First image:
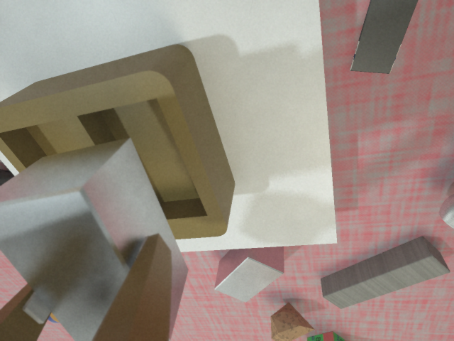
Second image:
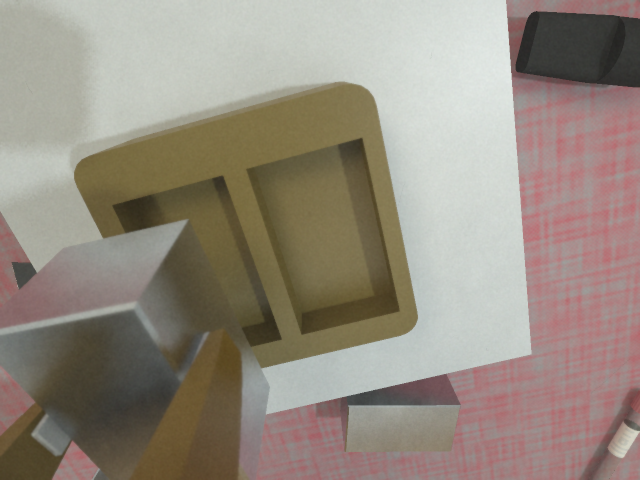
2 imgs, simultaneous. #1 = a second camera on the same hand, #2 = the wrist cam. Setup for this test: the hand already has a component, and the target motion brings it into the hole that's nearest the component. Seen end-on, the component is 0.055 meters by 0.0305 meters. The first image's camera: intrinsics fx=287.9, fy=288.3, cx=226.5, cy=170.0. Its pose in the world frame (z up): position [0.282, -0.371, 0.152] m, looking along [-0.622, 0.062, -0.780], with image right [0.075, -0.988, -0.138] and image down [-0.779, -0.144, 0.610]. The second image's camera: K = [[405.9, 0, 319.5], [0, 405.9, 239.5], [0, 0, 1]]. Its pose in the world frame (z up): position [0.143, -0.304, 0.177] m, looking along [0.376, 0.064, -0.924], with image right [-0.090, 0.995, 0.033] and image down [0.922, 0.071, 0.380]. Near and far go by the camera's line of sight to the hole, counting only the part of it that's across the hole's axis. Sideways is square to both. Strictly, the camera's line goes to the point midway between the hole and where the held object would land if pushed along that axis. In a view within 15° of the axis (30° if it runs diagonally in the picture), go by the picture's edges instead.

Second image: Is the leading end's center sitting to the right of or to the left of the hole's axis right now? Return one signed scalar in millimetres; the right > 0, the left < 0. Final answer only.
0
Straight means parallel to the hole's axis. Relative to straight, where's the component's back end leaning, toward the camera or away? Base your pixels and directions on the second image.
It's leaning away from the camera.
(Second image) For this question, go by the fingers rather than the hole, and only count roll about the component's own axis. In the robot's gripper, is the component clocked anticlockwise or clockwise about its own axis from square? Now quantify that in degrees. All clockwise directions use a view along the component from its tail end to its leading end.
8 deg clockwise
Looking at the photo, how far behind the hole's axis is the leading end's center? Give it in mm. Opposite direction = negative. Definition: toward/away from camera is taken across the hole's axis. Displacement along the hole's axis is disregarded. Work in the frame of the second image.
0
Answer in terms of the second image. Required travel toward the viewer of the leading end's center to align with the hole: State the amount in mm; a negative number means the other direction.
0
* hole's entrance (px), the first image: x=148, y=170
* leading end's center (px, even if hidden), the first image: x=123, y=217
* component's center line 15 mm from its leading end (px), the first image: x=103, y=248
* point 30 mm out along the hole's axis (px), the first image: x=117, y=225
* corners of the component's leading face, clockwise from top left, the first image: x=47, y=157, x=130, y=139, x=186, y=267, x=118, y=275
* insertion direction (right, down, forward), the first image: [0.14, -0.61, 0.78]
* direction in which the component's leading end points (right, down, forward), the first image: [0.08, -0.48, 0.87]
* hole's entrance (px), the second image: x=203, y=277
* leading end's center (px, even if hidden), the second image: x=179, y=323
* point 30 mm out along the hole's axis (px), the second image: x=175, y=334
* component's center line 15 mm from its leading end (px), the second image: x=157, y=370
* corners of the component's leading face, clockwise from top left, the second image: x=69, y=248, x=188, y=221, x=267, y=383, x=172, y=398
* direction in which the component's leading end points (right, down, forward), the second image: [0.02, -0.52, 0.85]
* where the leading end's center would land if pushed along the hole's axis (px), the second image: x=203, y=276
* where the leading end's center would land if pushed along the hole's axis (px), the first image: x=149, y=171
